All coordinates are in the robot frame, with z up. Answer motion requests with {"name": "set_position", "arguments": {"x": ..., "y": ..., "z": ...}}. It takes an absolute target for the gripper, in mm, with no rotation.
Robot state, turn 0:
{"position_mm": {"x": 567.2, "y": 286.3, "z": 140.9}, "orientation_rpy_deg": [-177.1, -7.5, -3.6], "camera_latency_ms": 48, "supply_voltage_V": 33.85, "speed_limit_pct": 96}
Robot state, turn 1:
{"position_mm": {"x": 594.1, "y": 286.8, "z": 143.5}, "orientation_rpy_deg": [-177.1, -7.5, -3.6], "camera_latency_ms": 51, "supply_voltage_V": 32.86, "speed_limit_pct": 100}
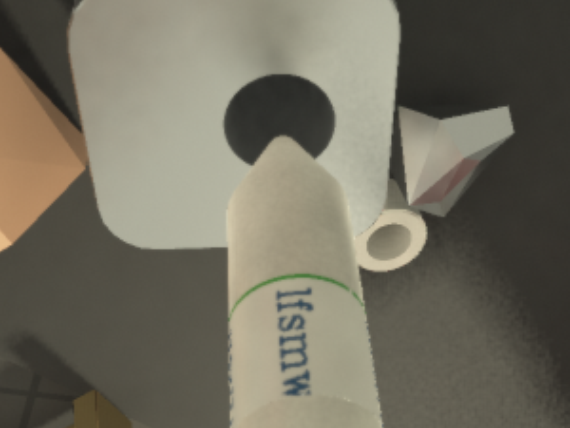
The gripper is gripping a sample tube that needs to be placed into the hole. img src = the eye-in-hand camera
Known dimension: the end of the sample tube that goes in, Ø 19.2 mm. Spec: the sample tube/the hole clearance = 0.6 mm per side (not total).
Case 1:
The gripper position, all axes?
{"x": 594.1, "y": 286.8, "z": 143.5}

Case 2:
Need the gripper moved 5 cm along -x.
{"name": "set_position", "arguments": {"x": 544.1, "y": 286.8, "z": 143.5}}
